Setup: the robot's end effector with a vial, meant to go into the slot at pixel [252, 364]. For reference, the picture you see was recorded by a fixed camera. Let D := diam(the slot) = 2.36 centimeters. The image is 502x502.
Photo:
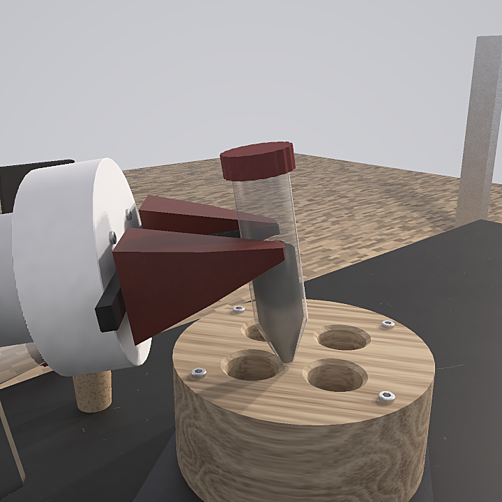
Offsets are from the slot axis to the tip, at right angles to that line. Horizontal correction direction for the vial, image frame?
left
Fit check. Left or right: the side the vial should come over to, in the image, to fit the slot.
Left
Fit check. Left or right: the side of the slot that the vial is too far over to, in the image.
Right
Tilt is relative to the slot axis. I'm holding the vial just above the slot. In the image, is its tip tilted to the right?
Yes
